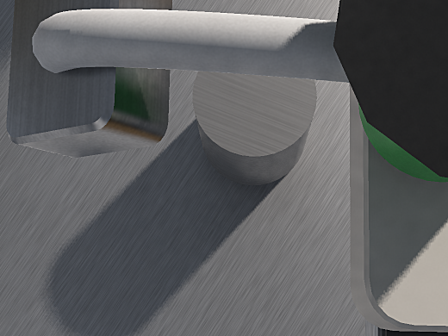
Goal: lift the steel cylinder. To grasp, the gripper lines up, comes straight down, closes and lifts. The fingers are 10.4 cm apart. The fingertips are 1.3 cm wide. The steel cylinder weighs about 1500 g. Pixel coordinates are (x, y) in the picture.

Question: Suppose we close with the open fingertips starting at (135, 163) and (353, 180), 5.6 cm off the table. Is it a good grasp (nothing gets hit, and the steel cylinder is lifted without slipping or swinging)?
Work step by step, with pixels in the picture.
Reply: Way in: clear.
The fingers overlap it by 1.4 cm from their tips.
They only catch its edge, so the first finger pushes it aside.
Answer: No
